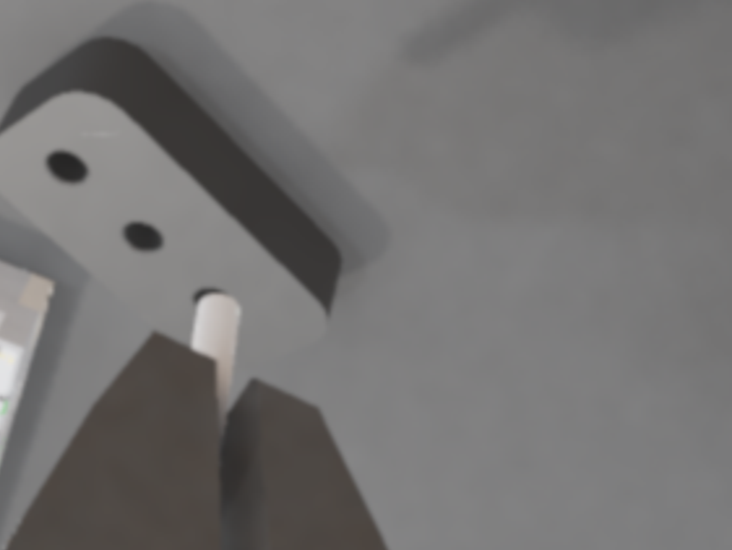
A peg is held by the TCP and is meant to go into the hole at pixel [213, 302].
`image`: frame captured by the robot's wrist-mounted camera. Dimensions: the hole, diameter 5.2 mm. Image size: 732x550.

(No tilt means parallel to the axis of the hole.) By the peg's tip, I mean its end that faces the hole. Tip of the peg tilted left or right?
Left

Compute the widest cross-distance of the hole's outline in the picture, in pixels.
40

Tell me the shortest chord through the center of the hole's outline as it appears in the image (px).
26

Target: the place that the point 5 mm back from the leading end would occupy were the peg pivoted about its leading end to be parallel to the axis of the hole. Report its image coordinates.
(207, 343)

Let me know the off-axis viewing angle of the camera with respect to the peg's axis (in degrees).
42

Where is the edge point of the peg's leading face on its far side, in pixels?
(214, 322)

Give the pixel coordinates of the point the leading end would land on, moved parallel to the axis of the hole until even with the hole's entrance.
(255, 197)

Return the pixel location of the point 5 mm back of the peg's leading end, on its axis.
(214, 339)

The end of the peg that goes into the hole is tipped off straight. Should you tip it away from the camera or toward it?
toward

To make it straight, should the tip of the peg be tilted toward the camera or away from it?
The tip should be tilted 9° toward the camera.

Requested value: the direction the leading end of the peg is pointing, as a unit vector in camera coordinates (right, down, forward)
[0.11, -0.64, 0.76]

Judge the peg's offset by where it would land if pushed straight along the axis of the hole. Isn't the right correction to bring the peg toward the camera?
No

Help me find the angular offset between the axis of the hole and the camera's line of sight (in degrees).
50

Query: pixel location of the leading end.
(219, 308)
